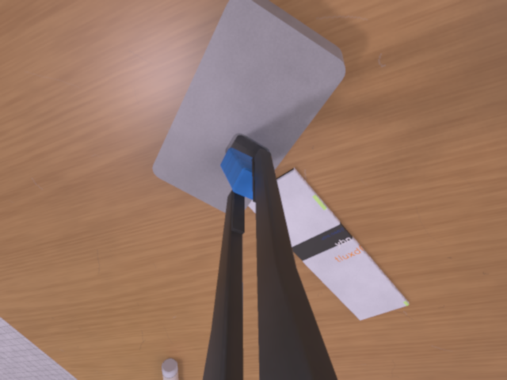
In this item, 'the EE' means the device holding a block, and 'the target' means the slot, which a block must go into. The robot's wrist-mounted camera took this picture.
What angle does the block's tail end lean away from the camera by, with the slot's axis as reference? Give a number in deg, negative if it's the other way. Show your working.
Tip at [238, 162]
20 mm back along its center line: [247, 175]
If it were straight, that would be at [230, 186]
The difference has a component of 13.0 px towards the camera
At about 1.85 px/mm, that's 13.0 / 1.85 = 7.0 mm
Its tail end leans asin(7.0 / 20) = 20° that way, so its tip points away from the camera
Final answer: -20

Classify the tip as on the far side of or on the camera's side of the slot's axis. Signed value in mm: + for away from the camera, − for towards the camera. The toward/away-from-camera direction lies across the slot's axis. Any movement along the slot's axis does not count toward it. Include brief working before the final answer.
Tip at [238, 162], slot at [247, 152]
Gap along the axis ≈ 4.3 mm
Pushed straight in, it lands at [239, 158]
Its miss has a component of 7.9 px away from the camera
Scale that way ≈ 1.73 px/mm
Offset = 7.9 / 1.73 = 4.6 mm
Final answer: +4.6

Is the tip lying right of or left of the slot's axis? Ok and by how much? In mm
left, 2.6 mm

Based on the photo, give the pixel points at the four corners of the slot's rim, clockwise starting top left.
[238, 134], [268, 152], [256, 169], [227, 153]

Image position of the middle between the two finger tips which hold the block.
[248, 174]

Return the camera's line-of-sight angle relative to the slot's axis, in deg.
31°

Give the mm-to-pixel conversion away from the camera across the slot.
1.8

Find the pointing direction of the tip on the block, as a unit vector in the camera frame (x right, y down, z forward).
[-0.23, -0.34, 0.91]
